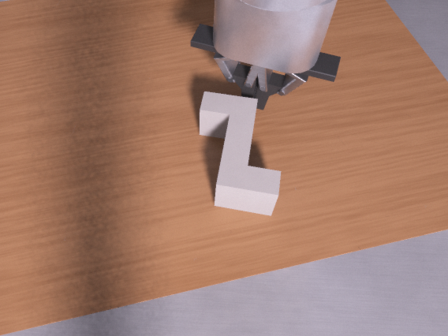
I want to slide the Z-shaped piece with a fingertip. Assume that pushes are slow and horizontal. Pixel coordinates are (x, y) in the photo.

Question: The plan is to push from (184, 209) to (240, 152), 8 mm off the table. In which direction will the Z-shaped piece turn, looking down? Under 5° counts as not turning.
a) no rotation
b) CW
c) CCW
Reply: c
